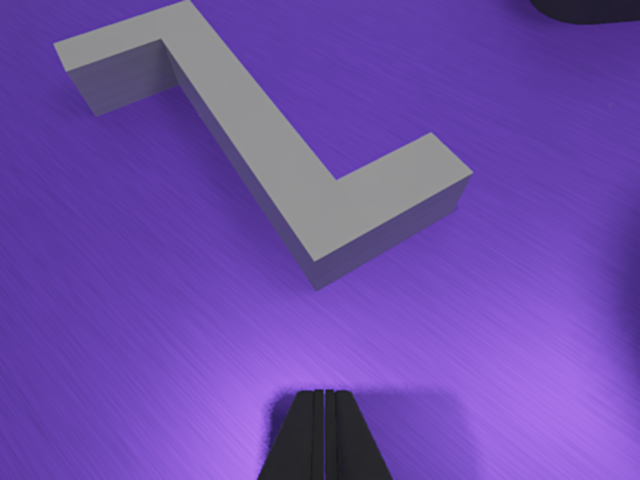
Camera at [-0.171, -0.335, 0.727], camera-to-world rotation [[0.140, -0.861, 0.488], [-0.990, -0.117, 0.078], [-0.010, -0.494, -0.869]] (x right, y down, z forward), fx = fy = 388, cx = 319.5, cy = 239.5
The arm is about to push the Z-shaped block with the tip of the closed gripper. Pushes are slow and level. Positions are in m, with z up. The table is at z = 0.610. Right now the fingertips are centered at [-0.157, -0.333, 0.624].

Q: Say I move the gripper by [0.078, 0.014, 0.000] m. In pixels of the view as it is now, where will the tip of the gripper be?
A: [315, 154]

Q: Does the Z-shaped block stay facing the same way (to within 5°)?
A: No

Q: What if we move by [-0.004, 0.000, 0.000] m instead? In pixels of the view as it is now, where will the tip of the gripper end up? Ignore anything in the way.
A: [322, 413]

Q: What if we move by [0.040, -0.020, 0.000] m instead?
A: [410, 263]
